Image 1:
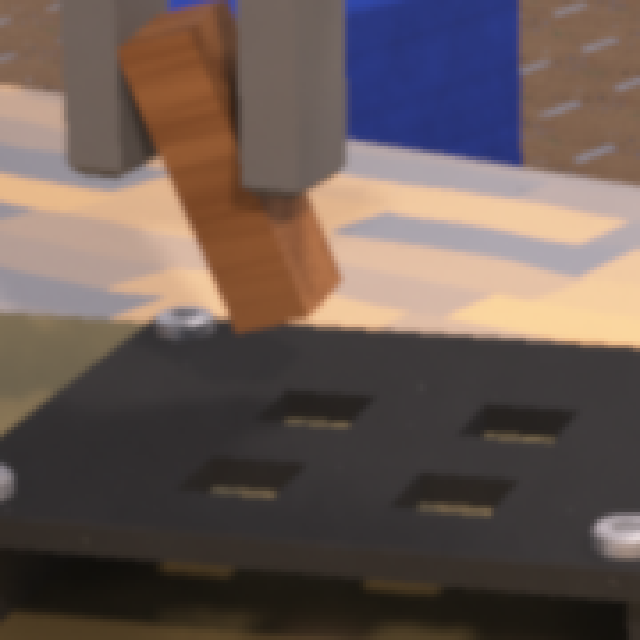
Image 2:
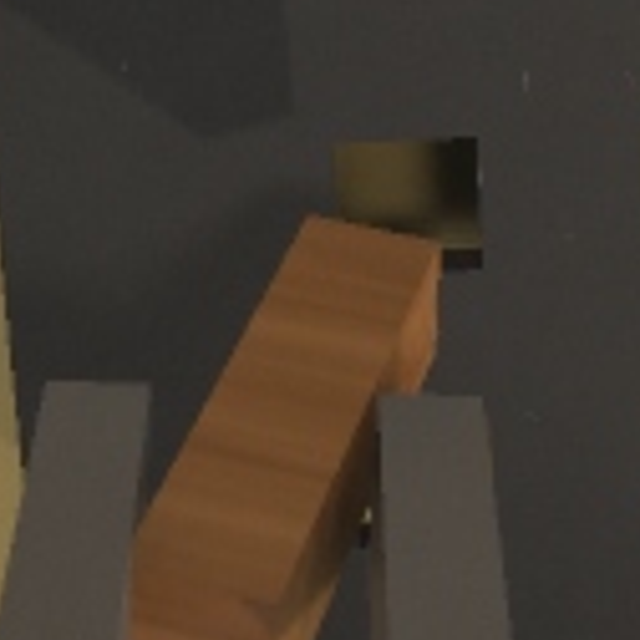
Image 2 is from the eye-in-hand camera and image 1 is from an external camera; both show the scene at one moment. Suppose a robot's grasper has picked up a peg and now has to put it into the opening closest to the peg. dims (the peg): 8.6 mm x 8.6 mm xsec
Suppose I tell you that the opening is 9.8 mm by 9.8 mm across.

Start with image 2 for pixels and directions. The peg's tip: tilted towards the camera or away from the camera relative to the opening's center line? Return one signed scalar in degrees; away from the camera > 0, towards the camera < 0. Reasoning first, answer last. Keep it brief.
Tip at [372, 283]
20 mm back along its center line: [267, 502]
If it were straight, that would be at [369, 463]
The difference has a component of 50.7 px away from the camera
At about 15.91 px/mm, that's 50.7 / 15.91 = 3.2 mm
Its back end leans asin(3.2 / 20) = 9° that way, so its tip points towards the camera
Answer: -9
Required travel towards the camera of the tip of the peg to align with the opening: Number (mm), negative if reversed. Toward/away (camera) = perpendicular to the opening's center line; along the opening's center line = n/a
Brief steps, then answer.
Image 2: tip at [372, 283], opening at [407, 207]
Image 1: tip at [289, 306], opening at [316, 408]
Let g be the gap along the axis, d the offset away from image 2's camera, and s the offset to the right in image 2
s ≈ -2.4 mm
In image 2 it looks 4.7 mm out along the axis: 0.45 g + 0.89 d + 0.01 s = 4.7
In image 1 it looks 10.2 mm out along the axis: 0.95 g - 0.29 d - 0.12 s = 10.2
Solving: g = 10.4 mm, d = 0.0 mm
Answer: 0.0
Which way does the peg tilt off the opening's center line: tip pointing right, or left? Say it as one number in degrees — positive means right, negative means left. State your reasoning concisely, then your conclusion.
Tip at [372, 283]
20 mm back along its center line: [267, 502]
If it were straight, that would be at [369, 463]
The difference has a component of 104.0 px left
At about 17.94 px/mm, that's 104.0 / 17.94 = 5.8 mm
Its back end leans asin(5.8 / 20) = 17° that way, so its tip points right
Answer: +17
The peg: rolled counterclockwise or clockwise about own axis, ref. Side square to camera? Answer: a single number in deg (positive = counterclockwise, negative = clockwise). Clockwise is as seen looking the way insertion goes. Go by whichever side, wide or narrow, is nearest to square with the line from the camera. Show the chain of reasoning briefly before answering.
Across its tip, its midline runs from [307, 269] to [437, 298]
Square to the camera, that would run from [311, 252] to [432, 315]
So it's rolled about 19° counterclockwise
Answer: +19
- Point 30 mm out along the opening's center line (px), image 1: [303, 115]
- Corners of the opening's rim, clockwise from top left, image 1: [253, 419], [287, 389], [378, 396], [346, 426]
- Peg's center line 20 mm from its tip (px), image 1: [213, 125]
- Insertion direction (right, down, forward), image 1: [0.02, 0.93, 0.37]
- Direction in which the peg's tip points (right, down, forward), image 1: [0.35, 0.85, 0.39]
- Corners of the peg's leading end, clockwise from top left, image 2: [308, 214], [439, 242], [434, 352], [306, 323]
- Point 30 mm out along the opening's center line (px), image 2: [412, 458]
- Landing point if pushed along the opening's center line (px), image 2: [372, 207]
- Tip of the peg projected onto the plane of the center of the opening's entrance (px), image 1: [294, 406]
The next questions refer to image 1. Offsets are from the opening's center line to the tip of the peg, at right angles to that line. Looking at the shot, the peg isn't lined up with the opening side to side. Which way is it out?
Left
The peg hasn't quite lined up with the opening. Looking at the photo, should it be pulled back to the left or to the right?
It should be pulled back to the right.
